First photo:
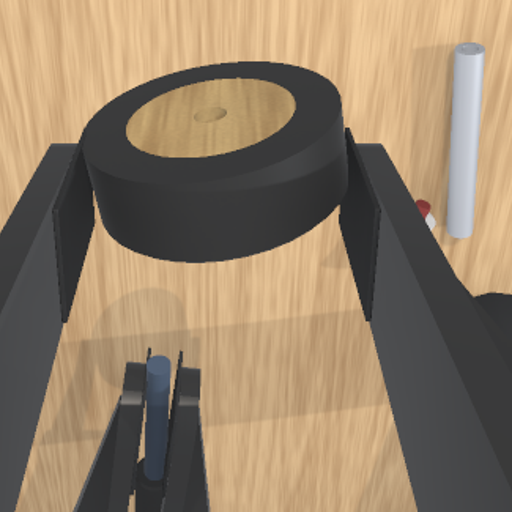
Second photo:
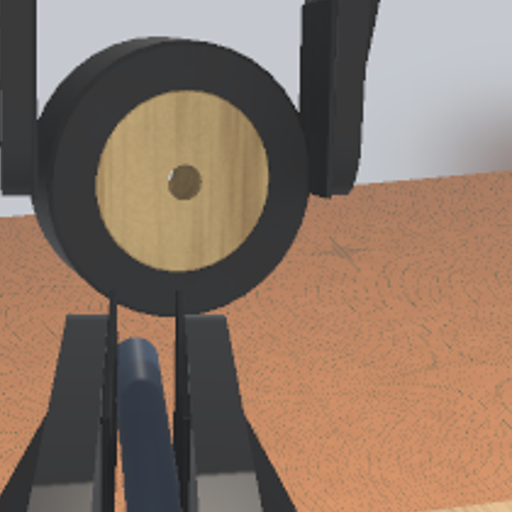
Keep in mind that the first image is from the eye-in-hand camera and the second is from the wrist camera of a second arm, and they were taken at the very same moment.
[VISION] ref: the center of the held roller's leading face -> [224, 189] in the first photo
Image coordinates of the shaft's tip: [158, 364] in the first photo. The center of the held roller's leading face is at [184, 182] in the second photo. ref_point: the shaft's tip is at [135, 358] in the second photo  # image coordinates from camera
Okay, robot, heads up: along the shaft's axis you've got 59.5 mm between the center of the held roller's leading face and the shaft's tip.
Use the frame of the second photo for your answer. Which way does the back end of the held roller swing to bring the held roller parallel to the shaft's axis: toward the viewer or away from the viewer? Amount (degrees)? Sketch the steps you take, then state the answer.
Leading end at [184, 182]
10 mm back along its center line: [166, 174]
If it were straight, that would be at [179, 165]
The difference has a component of 5.5 px away from the viewer
At about 5.4 px/mm, that's 5.5 / 5.4 = 1.0 mm
Its back end leans asin(1.0 / 10) = 6° that way, so its leading end points toward the viewer
=> toward, 6°
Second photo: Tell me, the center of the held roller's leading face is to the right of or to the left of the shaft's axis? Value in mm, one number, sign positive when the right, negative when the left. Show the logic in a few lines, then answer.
Leading end at [184, 182], shaft at [135, 358]
Gap along the axis ≈ 59.5 mm
Pushed straight on, it lands at [226, 324]
Its miss has a component of 95.8 px to the right
Scale that way ≈ 7.83 px/mm
Offset = 95.8 / 7.83 = 12.2 mm
=> 12.2
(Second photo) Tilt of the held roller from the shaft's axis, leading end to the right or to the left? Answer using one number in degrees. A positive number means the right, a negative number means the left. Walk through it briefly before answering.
Leading end at [184, 182]
10 mm back along its center line: [166, 174]
If it were straight, that would be at [179, 165]
The difference has a component of 14.4 px to the left
At about 5.64 px/mm, that's 14.4 / 5.64 = 2.6 mm
Its back end leans asin(2.6 / 10) = 15° that way, so its leading end points to the right
=> 15
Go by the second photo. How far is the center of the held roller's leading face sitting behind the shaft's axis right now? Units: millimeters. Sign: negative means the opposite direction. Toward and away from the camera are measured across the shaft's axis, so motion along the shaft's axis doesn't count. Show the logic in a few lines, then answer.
The second photo: leading end at [184, 182], shaft at [135, 358]
The first photo: leading end at [224, 189], shaft at [158, 364]
Let g be the gap along the axis, d the offset away from the second photo's camera, and s the offset to the right in the second photo
s ≈ 12.2 mm
In the second photo it looks 28.5 mm out along the axis: 0.43 g - 0.9 d + 0.08 s = 28.5
In the first photo it looks 32.4 mm out along the axis: 0.61 g + 0.76 d - 0.2 s = 32.4
Solving: g = 59.7 mm, d = -2.1 mm
=> -2.1
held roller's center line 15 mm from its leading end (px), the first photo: [211, 119]
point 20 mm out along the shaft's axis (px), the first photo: [160, 307]
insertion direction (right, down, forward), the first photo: [-0.08, 0.80, 0.60]
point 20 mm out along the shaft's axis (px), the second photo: [127, 297]
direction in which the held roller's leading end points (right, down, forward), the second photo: [0.31, 0.23, -0.92]
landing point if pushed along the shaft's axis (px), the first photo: [206, 383]
